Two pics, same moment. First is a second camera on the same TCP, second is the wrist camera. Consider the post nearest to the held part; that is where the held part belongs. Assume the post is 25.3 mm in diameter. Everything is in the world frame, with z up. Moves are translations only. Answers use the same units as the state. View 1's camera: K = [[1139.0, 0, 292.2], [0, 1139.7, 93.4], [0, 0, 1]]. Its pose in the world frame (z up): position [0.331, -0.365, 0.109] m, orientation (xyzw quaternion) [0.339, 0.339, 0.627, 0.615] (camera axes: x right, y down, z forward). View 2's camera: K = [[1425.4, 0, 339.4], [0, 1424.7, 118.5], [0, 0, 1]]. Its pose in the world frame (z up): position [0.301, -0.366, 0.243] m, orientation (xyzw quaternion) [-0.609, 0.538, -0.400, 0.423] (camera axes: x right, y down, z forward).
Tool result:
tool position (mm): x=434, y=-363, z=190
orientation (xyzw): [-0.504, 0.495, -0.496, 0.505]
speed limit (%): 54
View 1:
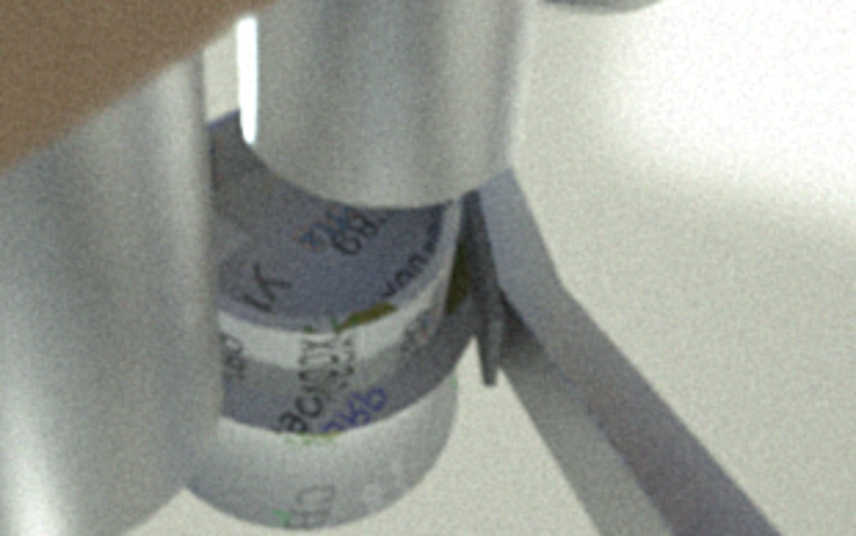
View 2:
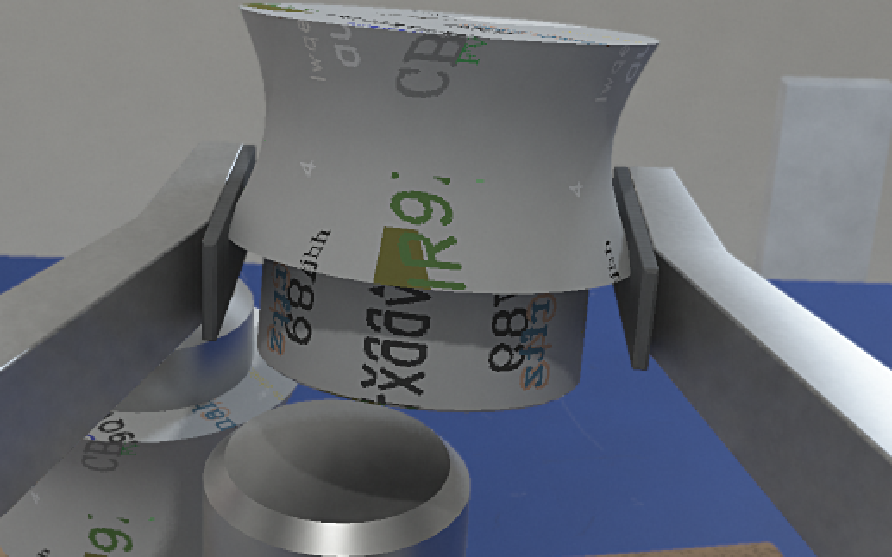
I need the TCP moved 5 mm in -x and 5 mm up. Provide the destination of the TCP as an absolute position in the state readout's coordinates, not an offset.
x=429, y=-363, z=195

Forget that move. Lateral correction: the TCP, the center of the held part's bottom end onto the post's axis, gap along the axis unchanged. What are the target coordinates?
x=431, y=-356, z=190
